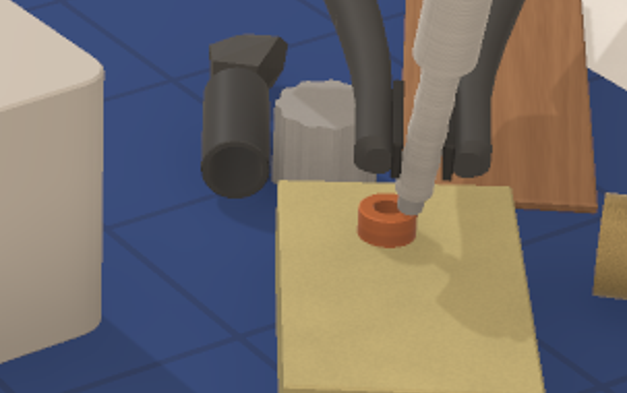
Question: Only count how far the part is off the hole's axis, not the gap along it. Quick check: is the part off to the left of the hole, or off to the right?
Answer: It's off to the right.
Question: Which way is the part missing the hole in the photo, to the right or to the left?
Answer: It's missing it to the right.
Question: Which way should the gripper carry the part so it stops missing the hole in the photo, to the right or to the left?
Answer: It should carry it to the left.
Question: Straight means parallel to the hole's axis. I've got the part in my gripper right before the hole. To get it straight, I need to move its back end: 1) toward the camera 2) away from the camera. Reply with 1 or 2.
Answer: 2
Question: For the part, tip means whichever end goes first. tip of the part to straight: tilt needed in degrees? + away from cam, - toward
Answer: -15°
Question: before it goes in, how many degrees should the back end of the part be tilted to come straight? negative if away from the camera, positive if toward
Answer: -15°
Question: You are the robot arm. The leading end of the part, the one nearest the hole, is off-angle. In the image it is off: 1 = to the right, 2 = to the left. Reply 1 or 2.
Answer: 2
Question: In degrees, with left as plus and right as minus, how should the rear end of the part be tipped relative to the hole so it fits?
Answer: +6°
